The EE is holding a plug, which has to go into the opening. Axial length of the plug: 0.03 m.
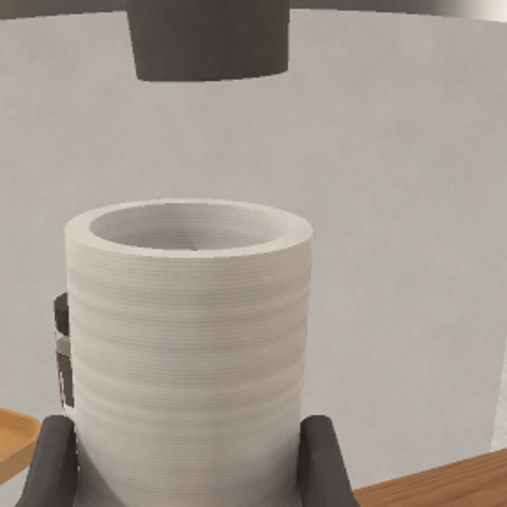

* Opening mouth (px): (188, 223)
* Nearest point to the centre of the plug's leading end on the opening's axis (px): (189, 82)
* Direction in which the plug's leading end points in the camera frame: [0.07, 0.84, 0.54]
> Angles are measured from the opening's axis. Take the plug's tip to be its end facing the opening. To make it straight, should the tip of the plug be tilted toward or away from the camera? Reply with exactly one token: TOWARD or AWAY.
TOWARD
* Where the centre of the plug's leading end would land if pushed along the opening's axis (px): (210, 189)
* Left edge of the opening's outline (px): (89, 224)
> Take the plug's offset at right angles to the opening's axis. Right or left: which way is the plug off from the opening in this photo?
It's off to the right.
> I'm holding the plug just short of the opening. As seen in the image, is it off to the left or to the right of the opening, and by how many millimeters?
To the right, 3 mm
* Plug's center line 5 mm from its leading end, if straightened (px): (212, 34)
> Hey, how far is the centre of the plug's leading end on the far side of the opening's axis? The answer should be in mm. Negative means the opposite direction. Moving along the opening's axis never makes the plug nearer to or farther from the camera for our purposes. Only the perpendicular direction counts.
20
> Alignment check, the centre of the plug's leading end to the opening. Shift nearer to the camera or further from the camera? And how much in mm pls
20 mm nearer
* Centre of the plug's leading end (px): (212, 72)
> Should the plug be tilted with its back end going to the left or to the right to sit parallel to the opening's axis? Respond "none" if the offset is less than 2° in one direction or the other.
Right
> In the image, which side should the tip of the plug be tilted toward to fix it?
Left
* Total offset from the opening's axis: 20 mm
